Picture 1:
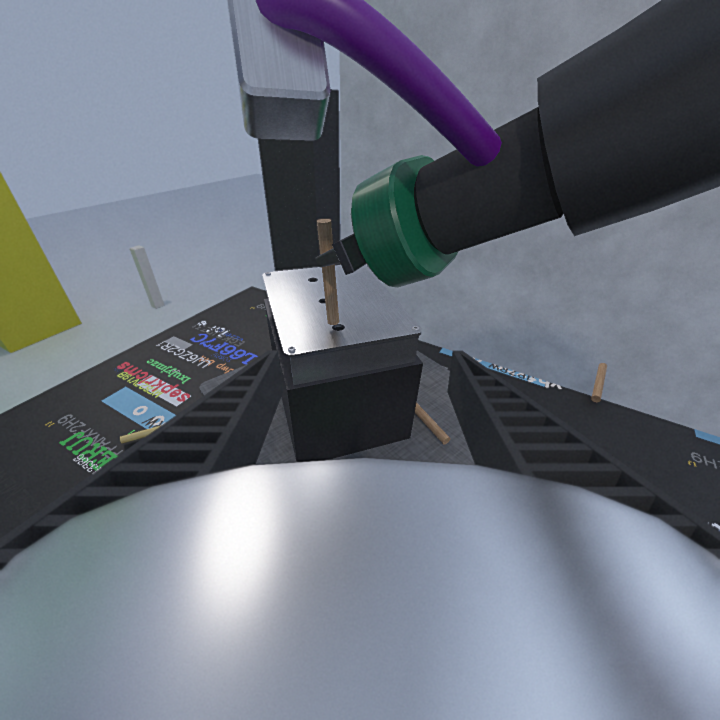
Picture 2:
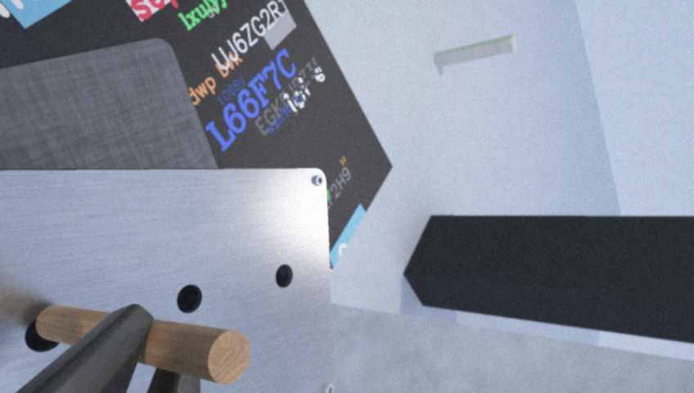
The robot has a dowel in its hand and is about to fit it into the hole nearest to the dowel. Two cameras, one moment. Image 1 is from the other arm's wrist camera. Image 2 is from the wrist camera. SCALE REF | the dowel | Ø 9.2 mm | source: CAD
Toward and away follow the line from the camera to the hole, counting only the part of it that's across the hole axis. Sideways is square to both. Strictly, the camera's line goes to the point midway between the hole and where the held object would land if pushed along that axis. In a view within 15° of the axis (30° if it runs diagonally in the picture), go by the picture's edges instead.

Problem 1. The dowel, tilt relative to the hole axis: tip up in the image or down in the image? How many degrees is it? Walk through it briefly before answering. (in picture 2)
Tip at [54, 322]
50 mm back along its center line: [153, 341]
If it were straight, that would be at [149, 356]
The difference has a component of 15.5 px up in the image
At about 5.28 px/mm, that's 15.5 / 5.28 = 2.9 mm
Its rear end leans asin(2.9 / 50) = 3° that way, so its tip points down in the image
Final answer: 3° down
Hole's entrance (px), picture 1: [338, 327]
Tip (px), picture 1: [333, 322]
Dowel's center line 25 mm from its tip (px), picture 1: [330, 292]
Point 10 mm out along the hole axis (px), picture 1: [338, 316]
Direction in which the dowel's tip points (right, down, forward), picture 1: [0.03, 0.79, 0.61]
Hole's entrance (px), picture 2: [45, 333]
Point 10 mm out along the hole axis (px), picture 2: [59, 339]
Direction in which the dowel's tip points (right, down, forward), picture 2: [-0.78, 0.08, 0.62]
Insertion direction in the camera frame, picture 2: [-0.77, 0.02, 0.63]
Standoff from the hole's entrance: 5.0 mm
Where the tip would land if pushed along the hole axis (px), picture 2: [47, 319]
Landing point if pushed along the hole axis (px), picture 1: [333, 327]

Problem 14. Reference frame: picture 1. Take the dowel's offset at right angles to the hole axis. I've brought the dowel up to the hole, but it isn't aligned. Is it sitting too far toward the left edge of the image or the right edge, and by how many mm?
The left edge, 3.8 mm

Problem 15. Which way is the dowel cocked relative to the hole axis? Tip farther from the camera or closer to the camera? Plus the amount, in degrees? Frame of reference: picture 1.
0°
